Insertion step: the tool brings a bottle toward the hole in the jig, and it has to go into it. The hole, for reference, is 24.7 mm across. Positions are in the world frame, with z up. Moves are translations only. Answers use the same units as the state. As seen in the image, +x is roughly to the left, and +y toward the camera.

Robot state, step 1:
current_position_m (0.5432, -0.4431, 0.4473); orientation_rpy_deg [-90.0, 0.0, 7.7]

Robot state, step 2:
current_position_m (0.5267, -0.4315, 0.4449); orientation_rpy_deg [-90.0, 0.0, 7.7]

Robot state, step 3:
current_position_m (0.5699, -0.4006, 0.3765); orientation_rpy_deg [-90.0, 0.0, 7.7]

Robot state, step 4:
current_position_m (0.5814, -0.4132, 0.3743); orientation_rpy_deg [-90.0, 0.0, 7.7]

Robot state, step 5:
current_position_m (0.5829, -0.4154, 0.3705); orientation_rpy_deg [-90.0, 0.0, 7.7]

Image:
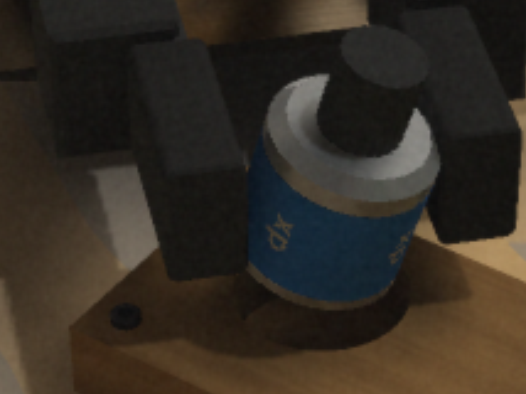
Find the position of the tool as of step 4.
(0.5814, -0.4132, 0.3743)
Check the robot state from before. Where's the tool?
(0.5829, -0.4154, 0.3705)
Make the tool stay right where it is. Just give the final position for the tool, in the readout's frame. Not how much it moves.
(0.5829, -0.4154, 0.3705)
